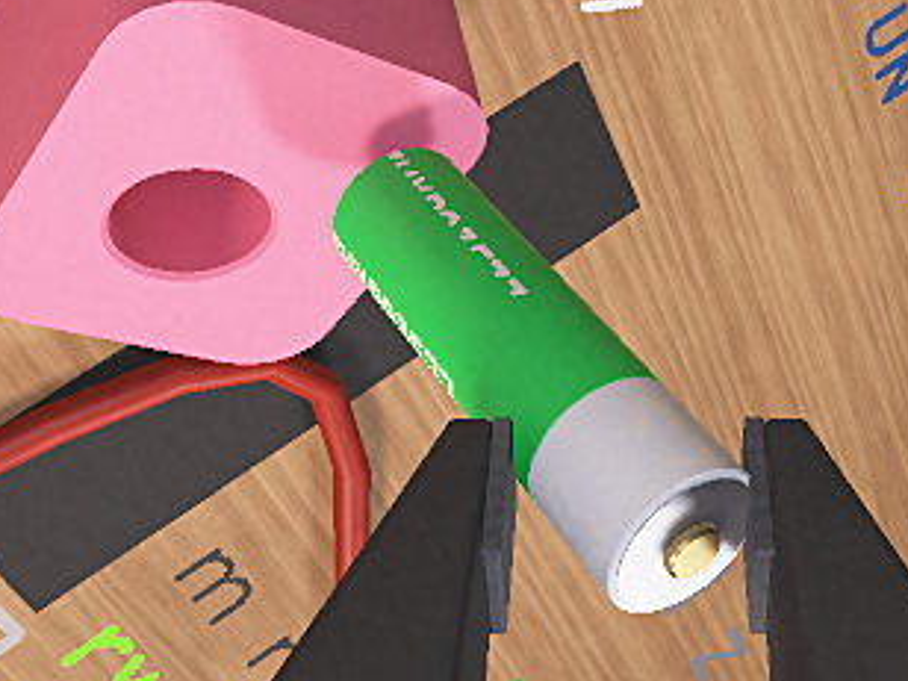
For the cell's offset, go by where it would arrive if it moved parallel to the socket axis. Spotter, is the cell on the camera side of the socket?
Yes
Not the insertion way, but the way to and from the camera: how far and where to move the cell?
5 mm farther from the camera
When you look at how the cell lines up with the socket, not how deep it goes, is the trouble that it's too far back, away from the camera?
No
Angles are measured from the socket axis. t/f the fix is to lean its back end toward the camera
false
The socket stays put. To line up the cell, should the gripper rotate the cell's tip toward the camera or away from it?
Rotate the tip 12° toward the camera.
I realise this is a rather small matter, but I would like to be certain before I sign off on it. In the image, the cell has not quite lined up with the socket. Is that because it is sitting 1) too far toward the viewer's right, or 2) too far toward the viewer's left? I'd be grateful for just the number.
1
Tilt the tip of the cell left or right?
Right
